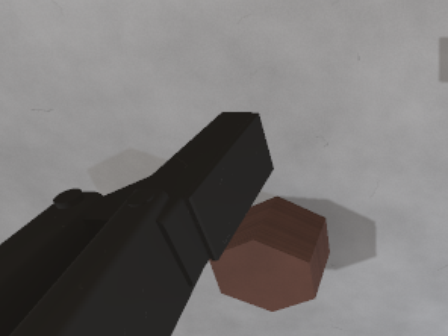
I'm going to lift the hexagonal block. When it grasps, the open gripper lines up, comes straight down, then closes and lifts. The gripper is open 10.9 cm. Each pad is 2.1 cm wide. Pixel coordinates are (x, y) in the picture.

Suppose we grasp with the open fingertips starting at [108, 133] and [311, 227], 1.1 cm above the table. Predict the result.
A finger hits the hexagonal block on the way in.
